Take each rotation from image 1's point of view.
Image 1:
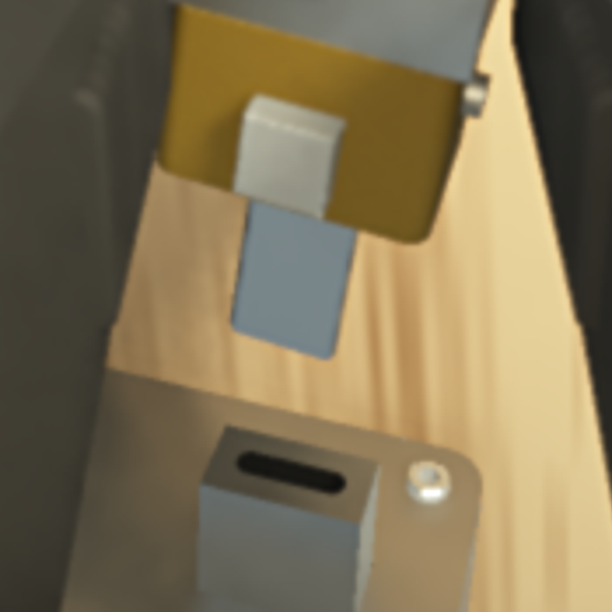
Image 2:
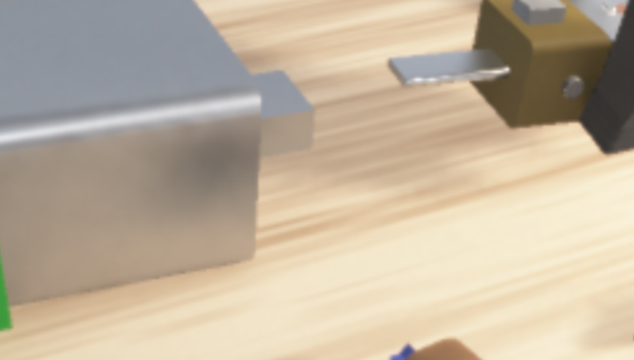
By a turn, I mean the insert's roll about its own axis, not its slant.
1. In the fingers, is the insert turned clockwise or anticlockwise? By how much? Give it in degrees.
15° clockwise
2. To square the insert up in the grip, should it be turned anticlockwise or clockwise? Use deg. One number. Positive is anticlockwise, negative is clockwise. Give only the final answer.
+15
